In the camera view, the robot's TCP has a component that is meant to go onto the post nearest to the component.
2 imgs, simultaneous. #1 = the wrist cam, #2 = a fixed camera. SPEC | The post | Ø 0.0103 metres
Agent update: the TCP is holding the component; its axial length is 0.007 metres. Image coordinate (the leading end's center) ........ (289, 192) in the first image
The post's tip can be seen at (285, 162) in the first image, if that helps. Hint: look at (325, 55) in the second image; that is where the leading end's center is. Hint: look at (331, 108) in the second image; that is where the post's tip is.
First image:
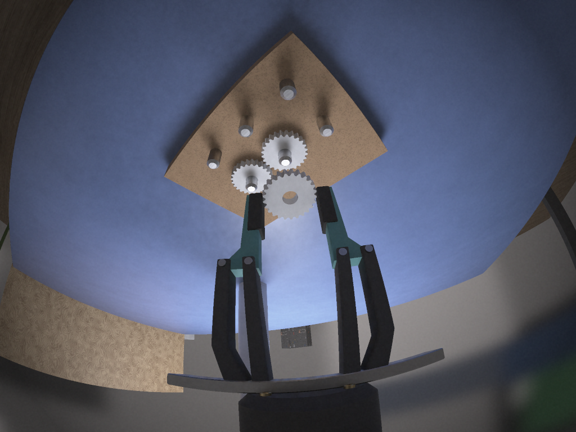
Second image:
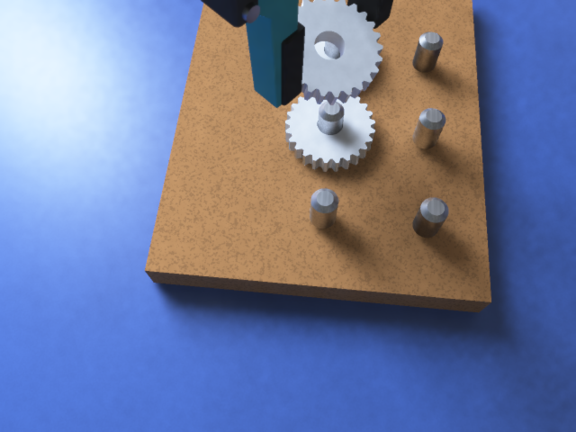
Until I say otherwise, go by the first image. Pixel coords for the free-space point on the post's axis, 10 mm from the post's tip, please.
(286, 171)

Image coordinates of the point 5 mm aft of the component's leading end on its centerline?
(289, 196)

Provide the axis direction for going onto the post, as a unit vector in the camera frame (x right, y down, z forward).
[-0.06, -0.81, 0.59]

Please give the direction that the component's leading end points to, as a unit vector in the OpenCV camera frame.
[-0.11, -0.60, 0.79]

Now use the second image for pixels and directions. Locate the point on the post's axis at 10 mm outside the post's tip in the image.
(333, 92)

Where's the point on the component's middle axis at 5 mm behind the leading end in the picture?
(328, 48)

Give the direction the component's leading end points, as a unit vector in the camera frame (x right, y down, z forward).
[-0.14, 0.18, 0.97]

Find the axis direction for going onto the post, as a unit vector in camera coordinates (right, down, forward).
[0.01, 0.42, 0.91]

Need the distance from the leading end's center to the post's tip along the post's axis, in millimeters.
27

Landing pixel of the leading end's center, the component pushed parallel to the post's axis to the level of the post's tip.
(321, 101)

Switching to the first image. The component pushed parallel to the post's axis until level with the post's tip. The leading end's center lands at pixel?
(286, 167)

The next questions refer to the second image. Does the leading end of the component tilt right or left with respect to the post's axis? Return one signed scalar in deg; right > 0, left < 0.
-10

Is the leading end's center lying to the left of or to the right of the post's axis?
left

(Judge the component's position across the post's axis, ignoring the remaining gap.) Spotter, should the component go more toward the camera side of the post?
Yes

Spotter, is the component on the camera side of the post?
No

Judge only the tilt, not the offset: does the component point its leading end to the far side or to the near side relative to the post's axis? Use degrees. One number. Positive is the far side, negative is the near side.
13

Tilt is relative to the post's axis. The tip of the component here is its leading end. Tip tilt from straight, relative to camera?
13° away from the camera.
